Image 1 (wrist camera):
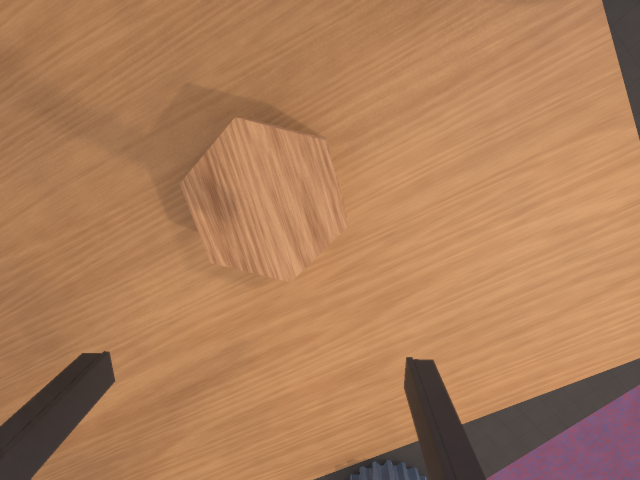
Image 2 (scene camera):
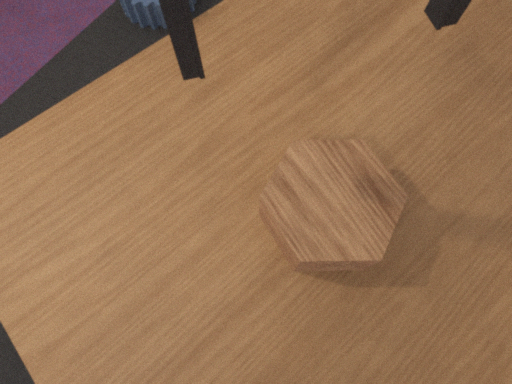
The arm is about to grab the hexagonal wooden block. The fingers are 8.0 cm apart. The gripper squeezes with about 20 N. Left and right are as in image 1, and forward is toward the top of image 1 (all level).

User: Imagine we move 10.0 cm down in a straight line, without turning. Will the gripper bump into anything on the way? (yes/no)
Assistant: yes
